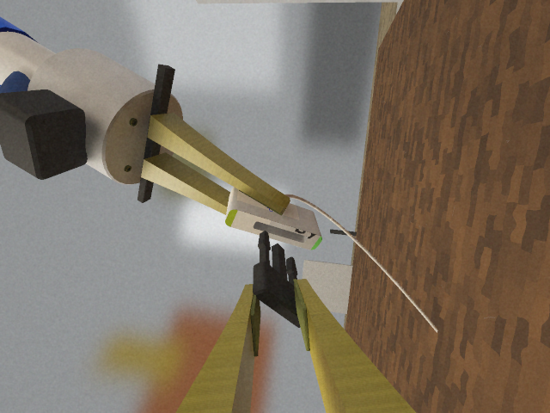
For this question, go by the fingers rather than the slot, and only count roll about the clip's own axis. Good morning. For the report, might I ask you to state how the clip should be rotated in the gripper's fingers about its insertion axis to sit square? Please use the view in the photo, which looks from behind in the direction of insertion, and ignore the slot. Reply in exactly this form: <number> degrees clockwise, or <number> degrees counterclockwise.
32 degrees clockwise
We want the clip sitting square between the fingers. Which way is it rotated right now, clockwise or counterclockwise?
Right now it's rotated counterclockwise, by 32°.
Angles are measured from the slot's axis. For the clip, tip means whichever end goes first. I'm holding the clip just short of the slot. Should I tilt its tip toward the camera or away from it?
Away from the camera.
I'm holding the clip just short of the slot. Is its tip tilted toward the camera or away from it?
Toward the camera.
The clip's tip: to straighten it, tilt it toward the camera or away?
Away, by 2°.
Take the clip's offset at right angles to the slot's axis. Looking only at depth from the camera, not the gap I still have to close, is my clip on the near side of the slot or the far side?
It's on the far side.
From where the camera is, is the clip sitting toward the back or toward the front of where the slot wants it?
back
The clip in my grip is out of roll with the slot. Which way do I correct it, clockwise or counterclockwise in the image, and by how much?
Counterclockwise, by 31°.
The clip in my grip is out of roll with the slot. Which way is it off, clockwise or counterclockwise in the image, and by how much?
Clockwise, by 31°.
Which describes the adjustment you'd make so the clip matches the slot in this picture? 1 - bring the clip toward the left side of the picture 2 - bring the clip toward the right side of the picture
2
